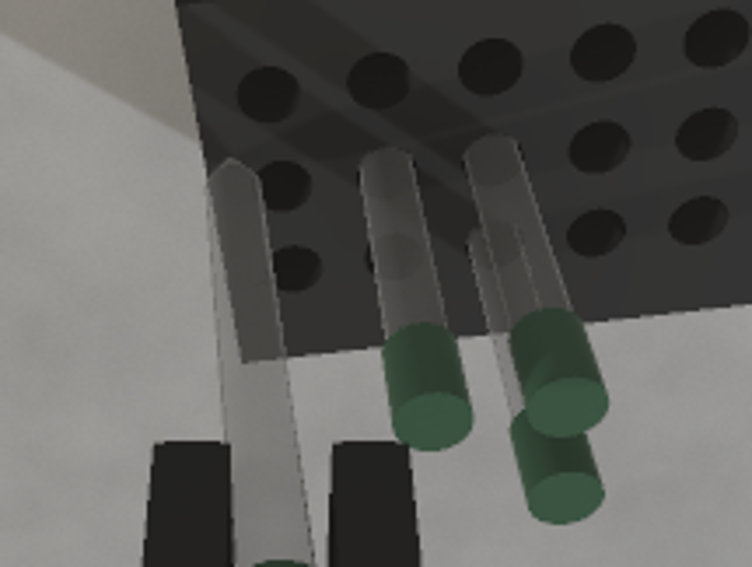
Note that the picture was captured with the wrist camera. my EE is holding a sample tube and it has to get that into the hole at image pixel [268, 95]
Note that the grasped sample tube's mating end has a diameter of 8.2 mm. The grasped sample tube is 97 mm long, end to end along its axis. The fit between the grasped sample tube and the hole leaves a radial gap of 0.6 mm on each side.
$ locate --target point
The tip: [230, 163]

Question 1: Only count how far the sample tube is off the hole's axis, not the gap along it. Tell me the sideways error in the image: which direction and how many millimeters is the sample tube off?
Left, 6.1 mm
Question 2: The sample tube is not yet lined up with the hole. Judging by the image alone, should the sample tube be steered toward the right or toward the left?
Toward the right
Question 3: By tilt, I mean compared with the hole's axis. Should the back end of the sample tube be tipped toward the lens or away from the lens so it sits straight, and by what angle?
Away from the lens, 3°
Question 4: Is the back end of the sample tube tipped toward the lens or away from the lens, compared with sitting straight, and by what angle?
Toward the lens, 3°
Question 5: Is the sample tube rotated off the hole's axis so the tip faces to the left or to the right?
Left
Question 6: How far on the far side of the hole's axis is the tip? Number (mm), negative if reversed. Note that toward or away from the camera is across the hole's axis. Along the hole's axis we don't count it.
11.4
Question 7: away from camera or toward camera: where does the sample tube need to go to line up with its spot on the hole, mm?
toward camera, 11.4 mm
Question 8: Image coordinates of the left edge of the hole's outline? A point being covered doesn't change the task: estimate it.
[236, 96]
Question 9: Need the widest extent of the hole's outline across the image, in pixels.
65 px
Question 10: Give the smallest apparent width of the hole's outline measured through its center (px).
56 px
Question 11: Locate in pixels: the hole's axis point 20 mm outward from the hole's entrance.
[273, 171]
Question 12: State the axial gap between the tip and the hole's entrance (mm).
0.2 mm
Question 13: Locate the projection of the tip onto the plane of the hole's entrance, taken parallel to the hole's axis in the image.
[230, 163]
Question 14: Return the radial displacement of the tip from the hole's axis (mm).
12.9 mm
